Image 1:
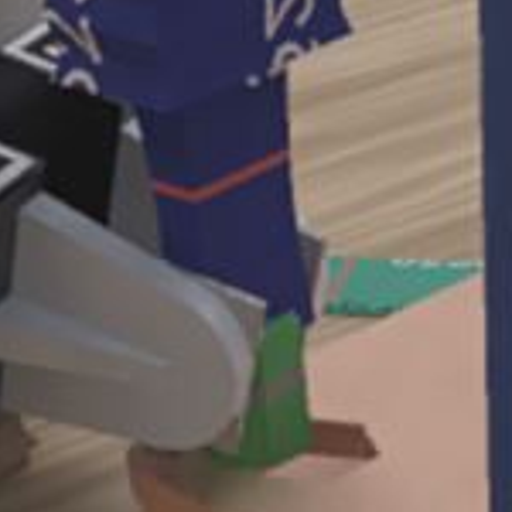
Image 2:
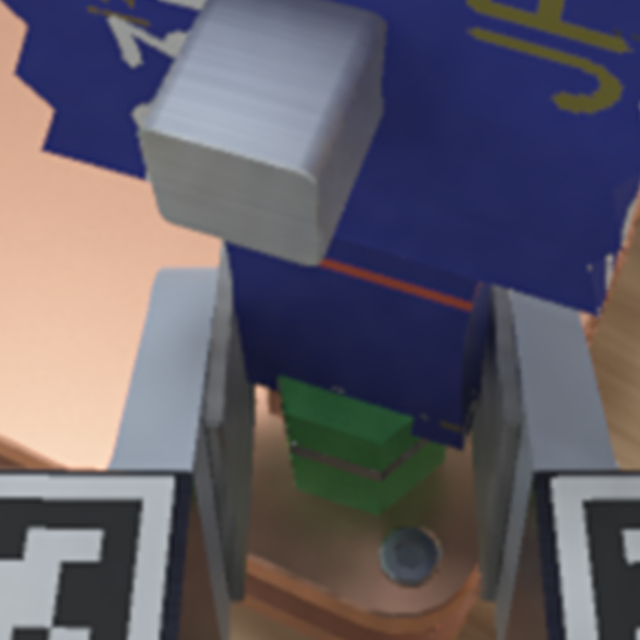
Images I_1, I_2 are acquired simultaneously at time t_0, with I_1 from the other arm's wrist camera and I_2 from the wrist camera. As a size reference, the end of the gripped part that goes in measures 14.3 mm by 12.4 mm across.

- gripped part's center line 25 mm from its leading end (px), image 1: (232, 255)
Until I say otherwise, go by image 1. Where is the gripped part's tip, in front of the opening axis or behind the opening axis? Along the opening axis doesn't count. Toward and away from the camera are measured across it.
behind
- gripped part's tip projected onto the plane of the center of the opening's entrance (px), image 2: (362, 439)
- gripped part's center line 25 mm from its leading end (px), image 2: (362, 302)
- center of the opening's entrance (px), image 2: (351, 359)
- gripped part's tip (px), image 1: (256, 443)
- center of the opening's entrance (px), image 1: (314, 448)
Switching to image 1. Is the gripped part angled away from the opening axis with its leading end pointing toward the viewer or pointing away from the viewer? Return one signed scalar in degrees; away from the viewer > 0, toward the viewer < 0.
0
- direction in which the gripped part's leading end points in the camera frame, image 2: [-0.01, 0.41, 0.91]
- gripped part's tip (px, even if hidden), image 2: (362, 438)
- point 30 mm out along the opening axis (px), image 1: (290, 219)
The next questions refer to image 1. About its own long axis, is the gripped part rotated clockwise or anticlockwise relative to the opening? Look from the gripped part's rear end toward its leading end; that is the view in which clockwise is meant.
anticlockwise
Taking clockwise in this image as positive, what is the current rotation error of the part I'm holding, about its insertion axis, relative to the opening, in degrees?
-6°
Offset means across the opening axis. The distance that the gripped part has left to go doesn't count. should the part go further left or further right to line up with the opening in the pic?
further right
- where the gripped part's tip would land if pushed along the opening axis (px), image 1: (256, 444)
